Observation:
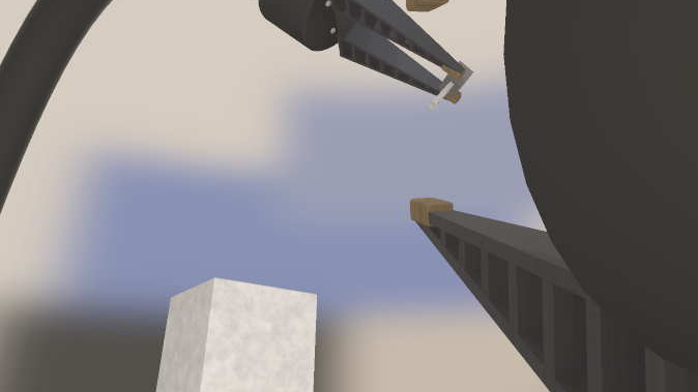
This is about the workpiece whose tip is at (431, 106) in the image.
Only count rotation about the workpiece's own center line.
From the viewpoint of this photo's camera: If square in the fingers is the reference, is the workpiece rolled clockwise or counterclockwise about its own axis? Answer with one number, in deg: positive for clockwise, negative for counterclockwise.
15
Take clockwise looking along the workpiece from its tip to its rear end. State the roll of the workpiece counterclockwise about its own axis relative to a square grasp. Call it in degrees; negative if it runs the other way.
-15
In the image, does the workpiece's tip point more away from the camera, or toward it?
Toward
